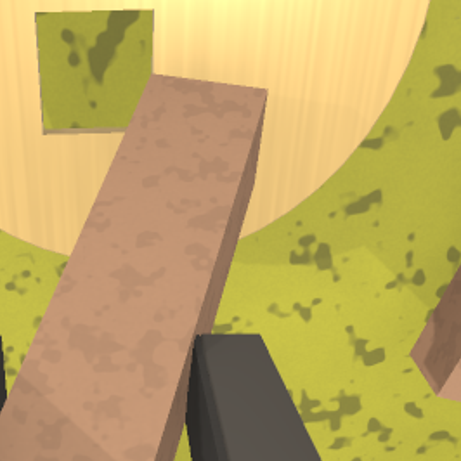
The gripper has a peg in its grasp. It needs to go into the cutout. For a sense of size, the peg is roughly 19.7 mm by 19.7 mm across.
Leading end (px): (205, 131)
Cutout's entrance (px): (96, 74)
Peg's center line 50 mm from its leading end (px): (126, 351)
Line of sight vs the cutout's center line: 12°
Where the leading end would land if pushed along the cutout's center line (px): (200, 120)
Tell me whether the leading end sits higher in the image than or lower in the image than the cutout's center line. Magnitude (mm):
Lower, 8.0 mm
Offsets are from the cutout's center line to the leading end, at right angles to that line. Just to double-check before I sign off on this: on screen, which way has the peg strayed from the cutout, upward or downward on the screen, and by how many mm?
Downward, 8.0 mm
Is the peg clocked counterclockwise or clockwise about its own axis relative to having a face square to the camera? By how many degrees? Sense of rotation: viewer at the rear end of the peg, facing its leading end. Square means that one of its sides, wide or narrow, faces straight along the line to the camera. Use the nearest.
Counterclockwise, 13°
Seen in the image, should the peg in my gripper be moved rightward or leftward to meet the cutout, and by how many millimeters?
Leftward, 19.3 mm
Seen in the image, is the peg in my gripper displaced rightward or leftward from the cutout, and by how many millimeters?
Rightward, 19.3 mm
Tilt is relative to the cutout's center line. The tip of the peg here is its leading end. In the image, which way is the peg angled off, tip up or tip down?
Tip up
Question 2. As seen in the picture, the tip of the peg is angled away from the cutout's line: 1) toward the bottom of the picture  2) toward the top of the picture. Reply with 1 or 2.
2
